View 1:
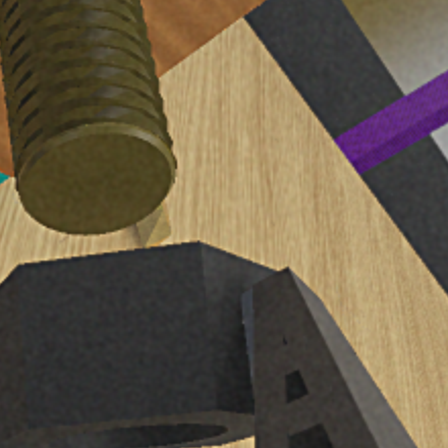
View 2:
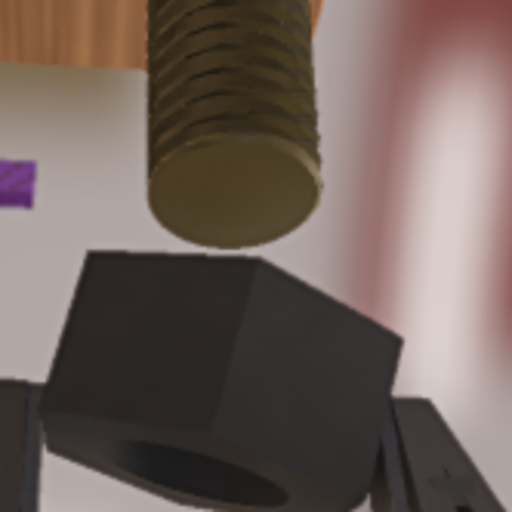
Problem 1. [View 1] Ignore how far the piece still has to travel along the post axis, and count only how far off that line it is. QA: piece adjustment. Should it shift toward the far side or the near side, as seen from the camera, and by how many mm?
Near side, 1.7 mm
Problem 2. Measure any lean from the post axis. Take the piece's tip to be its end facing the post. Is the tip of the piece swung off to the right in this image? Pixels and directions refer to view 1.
Yes.
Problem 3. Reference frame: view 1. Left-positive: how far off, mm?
-1.1 mm
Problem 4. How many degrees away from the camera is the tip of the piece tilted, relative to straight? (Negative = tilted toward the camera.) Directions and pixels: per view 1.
-19°
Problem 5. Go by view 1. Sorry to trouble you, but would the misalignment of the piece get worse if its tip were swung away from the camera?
No
